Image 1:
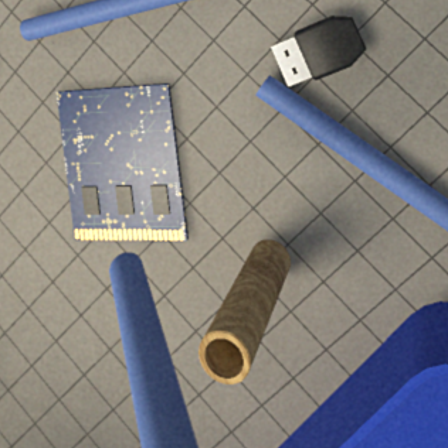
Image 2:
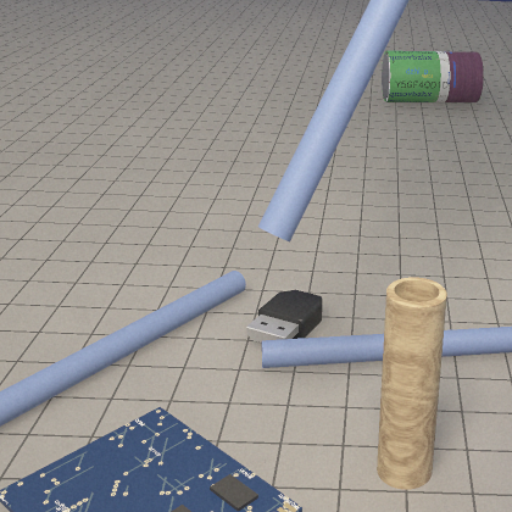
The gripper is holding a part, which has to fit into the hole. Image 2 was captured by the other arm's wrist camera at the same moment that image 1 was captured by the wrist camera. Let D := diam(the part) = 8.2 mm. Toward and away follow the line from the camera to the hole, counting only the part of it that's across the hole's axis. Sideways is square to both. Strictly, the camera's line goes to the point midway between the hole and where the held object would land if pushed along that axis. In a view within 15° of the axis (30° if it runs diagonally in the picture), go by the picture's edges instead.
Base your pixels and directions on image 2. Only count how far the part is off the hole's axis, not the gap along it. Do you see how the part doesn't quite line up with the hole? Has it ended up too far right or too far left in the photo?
It's ended up too far left.

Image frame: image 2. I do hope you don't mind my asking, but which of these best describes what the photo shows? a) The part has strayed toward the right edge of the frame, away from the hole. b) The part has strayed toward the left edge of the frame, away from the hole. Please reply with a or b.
b

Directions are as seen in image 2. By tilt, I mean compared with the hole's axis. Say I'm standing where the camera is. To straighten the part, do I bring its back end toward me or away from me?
Toward

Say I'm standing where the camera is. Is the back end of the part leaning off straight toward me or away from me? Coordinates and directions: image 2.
Away

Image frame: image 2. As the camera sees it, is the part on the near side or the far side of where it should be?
the far side

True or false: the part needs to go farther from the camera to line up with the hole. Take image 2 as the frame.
False

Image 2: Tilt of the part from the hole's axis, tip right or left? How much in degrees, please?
Left, 24.1 deg

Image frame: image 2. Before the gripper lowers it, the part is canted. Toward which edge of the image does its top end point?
Right

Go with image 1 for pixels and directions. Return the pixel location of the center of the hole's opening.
[223, 358]

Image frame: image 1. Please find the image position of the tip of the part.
[126, 268]

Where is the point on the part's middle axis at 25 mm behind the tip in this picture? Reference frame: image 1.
[140, 325]

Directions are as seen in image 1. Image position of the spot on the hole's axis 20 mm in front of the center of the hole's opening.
[196, 416]

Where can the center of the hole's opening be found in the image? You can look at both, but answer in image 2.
[416, 290]

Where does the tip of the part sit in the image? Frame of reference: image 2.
[274, 234]

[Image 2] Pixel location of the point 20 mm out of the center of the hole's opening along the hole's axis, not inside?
[422, 212]

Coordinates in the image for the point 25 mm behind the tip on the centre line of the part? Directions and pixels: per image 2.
[321, 138]

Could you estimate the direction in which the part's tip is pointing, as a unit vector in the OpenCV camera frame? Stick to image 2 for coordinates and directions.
[-0.43, 0.90, -0.09]

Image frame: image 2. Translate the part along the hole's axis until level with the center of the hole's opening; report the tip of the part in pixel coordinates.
[274, 275]

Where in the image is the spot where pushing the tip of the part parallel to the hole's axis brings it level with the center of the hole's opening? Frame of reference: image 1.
[145, 247]

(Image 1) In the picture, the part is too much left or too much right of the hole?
Too much left

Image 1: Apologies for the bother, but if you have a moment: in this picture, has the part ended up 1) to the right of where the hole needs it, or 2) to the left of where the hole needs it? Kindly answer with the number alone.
2
